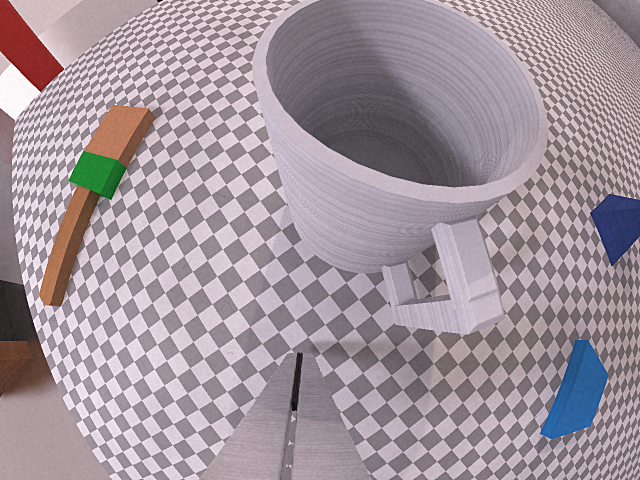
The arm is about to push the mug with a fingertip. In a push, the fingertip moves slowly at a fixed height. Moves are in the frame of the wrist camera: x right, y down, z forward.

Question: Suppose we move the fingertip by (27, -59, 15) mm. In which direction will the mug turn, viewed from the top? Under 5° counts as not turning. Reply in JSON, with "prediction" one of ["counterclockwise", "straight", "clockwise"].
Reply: {"prediction": "straight"}
